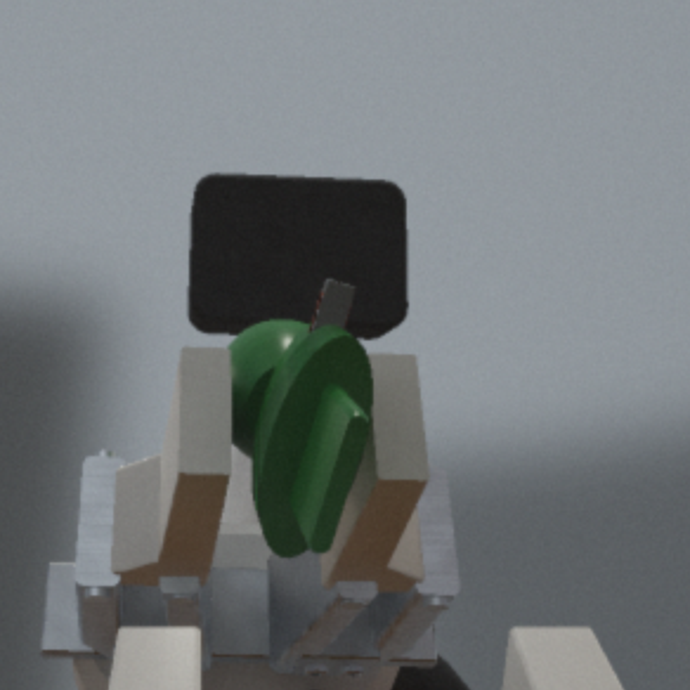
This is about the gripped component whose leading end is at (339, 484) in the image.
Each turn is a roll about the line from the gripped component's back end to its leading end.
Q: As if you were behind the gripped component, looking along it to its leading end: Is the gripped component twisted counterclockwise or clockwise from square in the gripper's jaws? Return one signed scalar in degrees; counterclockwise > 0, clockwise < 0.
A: +15
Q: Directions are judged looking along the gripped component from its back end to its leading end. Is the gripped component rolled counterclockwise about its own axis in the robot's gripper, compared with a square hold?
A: yes
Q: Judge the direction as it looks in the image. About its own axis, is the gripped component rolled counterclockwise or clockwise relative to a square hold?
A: clockwise
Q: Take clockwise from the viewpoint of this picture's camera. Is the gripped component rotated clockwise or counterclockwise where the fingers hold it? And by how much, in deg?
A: clockwise, 15°
